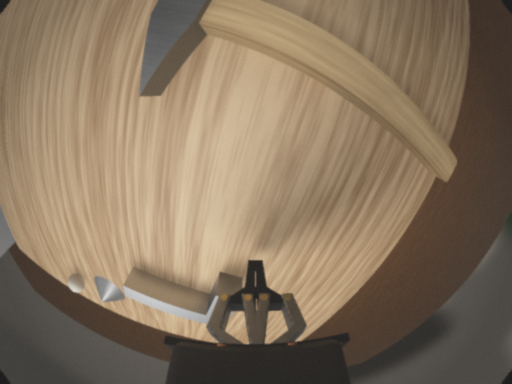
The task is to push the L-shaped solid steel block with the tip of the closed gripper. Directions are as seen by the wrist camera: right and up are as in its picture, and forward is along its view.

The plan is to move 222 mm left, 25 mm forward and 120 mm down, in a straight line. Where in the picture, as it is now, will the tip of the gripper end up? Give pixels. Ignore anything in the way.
[100, 316]

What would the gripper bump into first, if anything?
The L-shaped solid steel block

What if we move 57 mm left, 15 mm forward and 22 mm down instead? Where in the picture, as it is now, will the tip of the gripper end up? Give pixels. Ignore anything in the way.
[193, 277]

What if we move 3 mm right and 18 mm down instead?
[258, 284]
